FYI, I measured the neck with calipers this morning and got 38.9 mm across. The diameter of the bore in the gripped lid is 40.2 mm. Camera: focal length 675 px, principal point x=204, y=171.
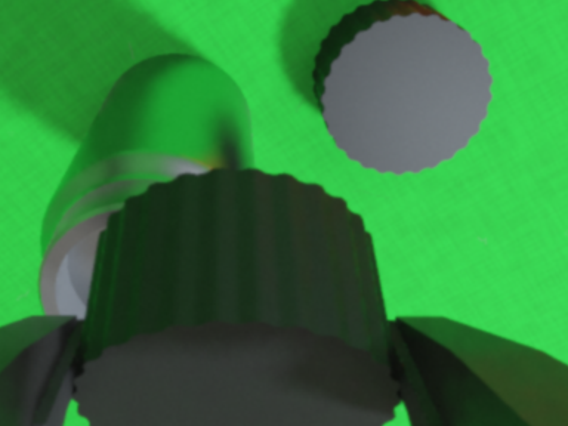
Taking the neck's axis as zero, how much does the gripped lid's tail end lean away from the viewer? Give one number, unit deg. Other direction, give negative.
+21.8

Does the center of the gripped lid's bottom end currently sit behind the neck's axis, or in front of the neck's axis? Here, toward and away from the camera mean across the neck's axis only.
In front

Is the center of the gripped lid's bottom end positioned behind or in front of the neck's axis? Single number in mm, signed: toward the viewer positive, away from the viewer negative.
+16
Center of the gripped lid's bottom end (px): x=234, y=263
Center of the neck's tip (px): x=141, y=298
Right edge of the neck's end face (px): x=241, y=308
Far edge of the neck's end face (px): x=134, y=376
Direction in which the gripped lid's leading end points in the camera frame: [0.02, -0.72, 0.70]
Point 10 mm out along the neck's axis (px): x=134, y=331
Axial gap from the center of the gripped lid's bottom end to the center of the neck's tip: 11 mm
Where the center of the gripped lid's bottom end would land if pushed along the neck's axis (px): x=233, y=230
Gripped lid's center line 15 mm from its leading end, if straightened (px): x=234, y=320
